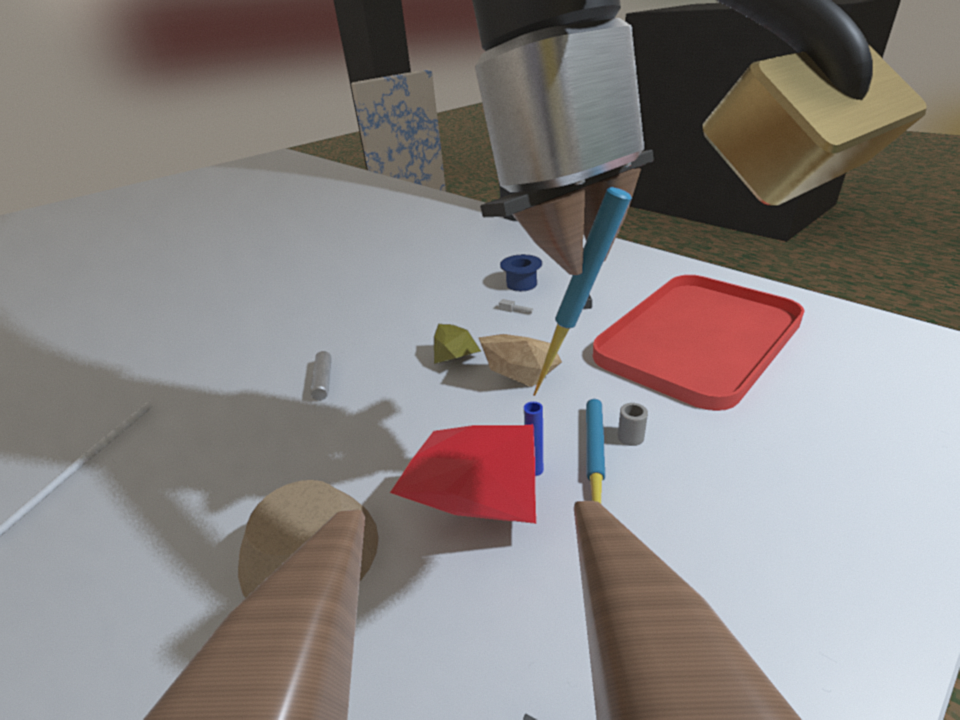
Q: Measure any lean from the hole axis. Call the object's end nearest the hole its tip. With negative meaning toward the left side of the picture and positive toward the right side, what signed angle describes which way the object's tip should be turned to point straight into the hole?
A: +19°
